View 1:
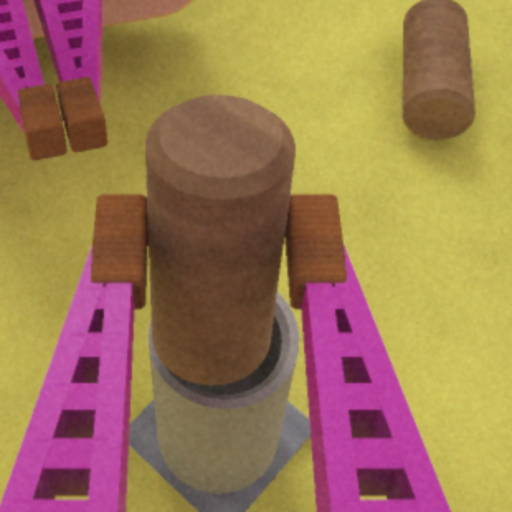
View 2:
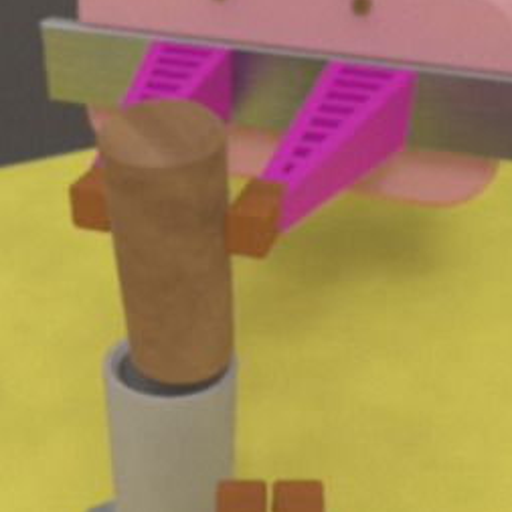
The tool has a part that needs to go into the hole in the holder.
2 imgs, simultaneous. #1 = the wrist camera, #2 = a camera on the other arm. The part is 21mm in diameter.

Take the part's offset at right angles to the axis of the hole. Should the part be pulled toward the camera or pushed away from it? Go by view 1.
pushed

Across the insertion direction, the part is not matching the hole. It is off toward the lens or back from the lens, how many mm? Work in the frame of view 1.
Toward the lens, 2 mm.

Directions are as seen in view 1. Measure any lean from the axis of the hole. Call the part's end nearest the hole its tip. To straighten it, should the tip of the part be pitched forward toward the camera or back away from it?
The tip should be pitched back away from the camera.
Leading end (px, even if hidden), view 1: [210, 338]
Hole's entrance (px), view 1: [223, 335]
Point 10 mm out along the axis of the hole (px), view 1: [225, 308]
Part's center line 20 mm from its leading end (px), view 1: [214, 267]
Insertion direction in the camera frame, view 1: [0.00, 0.62, 0.78]
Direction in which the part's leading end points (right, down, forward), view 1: [-0.01, 0.73, 0.68]
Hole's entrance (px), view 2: [170, 361]
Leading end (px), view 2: [183, 354]
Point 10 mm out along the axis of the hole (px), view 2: [169, 319]
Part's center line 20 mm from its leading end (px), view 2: [175, 273]
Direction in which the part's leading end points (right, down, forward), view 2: [0.02, 0.68, 0.73]
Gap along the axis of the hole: 1 mm
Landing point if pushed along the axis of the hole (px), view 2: [183, 360]
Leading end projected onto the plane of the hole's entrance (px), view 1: [210, 342]
